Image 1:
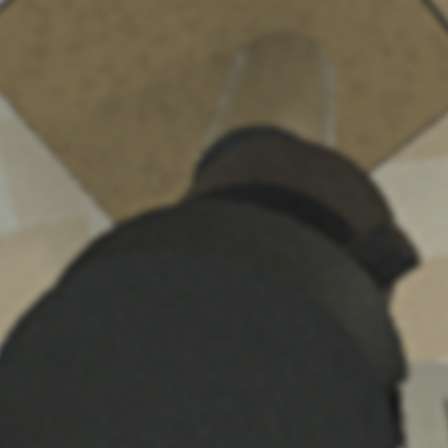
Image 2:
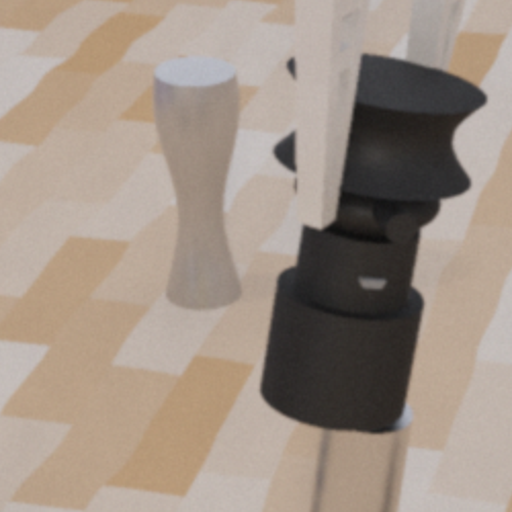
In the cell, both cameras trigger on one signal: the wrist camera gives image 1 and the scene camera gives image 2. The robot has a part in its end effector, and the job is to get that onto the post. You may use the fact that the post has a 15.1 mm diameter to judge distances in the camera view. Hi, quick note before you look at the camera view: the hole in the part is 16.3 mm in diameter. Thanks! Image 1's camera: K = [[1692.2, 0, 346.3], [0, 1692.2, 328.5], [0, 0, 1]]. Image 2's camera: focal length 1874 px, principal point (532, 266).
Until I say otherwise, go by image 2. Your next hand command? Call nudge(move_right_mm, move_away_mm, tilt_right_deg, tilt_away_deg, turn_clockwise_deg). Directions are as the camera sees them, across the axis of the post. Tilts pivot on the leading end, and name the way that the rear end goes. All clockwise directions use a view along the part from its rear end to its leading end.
nudge(6.2, 0.5, -2, -6, 0)

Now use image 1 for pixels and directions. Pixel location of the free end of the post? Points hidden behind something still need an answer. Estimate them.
(261, 194)

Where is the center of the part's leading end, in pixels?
(287, 249)

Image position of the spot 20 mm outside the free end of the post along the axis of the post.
(251, 245)

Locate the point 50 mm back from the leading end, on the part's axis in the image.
(198, 427)

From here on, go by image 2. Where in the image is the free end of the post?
(368, 410)

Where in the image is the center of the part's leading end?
(332, 399)

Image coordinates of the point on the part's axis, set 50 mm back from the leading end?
(382, 113)

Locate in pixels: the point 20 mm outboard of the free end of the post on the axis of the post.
(384, 304)

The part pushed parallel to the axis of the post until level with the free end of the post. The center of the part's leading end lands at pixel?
(331, 406)

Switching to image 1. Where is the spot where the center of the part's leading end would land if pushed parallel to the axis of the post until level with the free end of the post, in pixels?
(287, 245)

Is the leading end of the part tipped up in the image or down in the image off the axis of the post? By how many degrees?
Up, 0.4°
